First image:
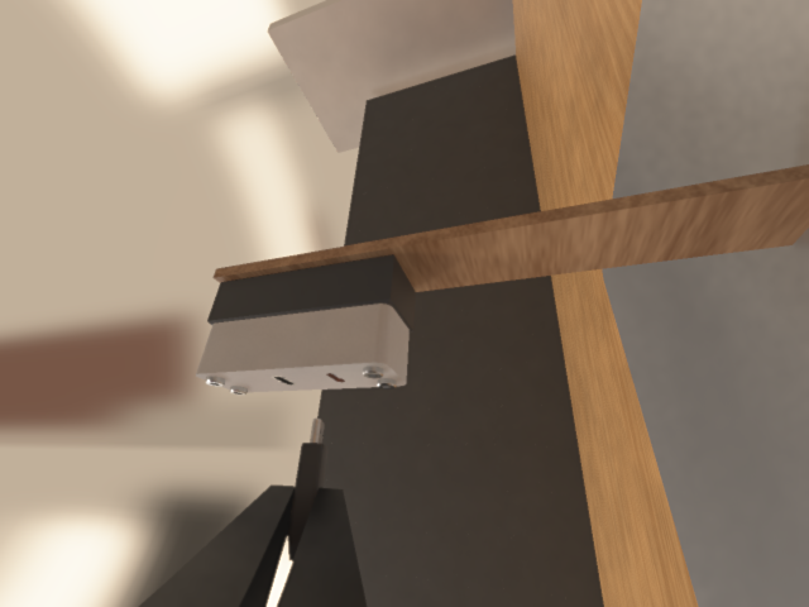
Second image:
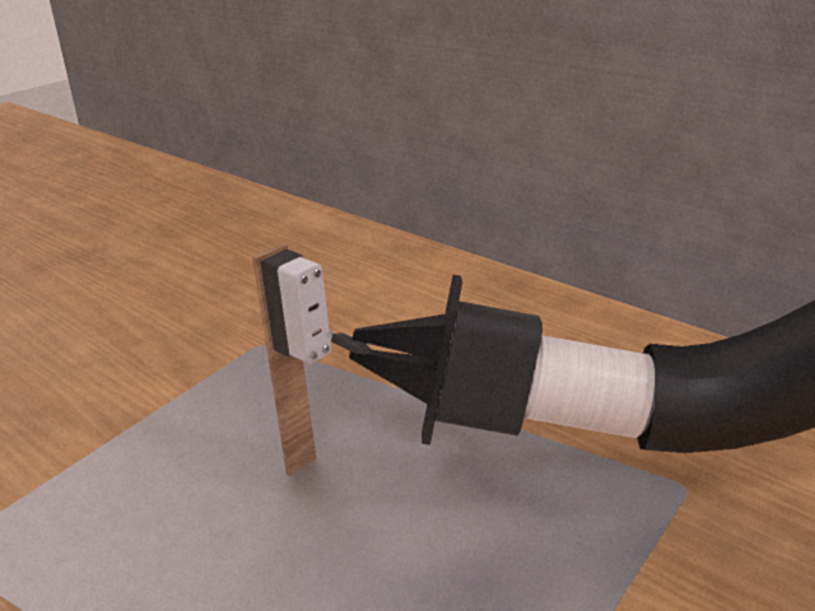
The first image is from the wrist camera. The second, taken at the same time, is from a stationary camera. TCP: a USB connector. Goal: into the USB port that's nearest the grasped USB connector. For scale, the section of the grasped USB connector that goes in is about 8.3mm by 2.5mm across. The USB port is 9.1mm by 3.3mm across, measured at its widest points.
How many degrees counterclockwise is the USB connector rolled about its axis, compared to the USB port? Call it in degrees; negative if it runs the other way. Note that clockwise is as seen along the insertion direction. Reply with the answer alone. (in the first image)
-21
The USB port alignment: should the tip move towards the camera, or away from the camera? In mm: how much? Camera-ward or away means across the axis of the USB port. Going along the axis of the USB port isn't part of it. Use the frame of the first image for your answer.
Towards, 1.7 mm
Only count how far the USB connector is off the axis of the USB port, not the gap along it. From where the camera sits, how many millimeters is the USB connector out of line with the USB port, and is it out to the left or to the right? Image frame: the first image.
3.1 mm, to the left
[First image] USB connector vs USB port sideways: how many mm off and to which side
3.1 mm, left
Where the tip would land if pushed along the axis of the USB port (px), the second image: (316, 328)
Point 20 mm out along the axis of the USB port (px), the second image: (336, 341)
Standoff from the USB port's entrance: 13.3 mm
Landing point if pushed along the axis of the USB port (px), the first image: (325, 378)
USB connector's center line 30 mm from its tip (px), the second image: (361, 348)
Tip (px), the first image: (319, 421)
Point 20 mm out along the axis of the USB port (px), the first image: (326, 444)
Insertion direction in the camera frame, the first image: [0.06, -0.88, 0.47]
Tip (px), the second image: (329, 333)
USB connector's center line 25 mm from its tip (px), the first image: (305, 516)
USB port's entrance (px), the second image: (316, 332)
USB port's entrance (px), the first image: (336, 377)
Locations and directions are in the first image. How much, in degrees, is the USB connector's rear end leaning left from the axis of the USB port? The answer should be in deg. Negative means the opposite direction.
-1
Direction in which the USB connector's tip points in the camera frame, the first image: [0.03, -0.88, 0.48]
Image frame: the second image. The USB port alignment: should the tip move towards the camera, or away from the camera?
Away
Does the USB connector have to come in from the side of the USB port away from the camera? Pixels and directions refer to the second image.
No
